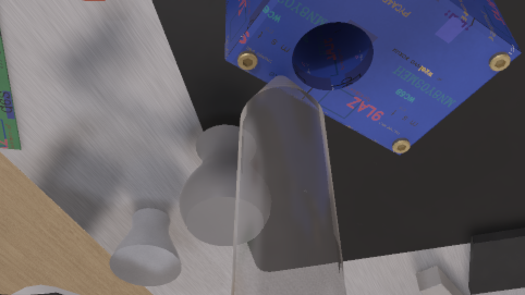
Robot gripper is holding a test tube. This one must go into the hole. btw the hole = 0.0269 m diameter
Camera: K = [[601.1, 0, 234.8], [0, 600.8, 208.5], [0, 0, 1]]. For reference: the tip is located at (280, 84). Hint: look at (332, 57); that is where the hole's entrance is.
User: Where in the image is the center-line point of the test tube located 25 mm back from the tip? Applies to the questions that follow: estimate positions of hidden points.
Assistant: (282, 125)

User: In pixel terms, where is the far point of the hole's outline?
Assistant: (335, 89)

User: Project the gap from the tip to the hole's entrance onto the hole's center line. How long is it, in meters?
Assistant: 0.0024 m

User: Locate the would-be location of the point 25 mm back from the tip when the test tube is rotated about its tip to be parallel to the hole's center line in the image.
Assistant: (284, 133)

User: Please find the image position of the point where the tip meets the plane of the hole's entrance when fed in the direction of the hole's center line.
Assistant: (280, 79)

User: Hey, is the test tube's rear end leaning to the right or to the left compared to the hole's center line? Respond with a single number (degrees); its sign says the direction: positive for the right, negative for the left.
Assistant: -1

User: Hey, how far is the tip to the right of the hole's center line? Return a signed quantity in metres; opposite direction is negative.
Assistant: -0.0182

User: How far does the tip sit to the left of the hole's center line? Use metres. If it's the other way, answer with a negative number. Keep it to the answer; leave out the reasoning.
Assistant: 0.0182

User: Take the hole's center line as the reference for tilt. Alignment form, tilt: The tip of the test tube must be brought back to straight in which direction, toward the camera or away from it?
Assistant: The tip must be brought back 7° toward the camera.

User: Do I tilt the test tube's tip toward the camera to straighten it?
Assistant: Yes.

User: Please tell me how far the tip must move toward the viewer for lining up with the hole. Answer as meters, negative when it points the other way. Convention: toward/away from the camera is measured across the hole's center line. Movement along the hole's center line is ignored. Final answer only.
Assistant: 0.0055

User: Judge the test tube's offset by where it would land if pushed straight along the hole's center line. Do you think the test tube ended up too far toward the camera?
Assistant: No

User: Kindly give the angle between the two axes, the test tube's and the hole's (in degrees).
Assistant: 7°
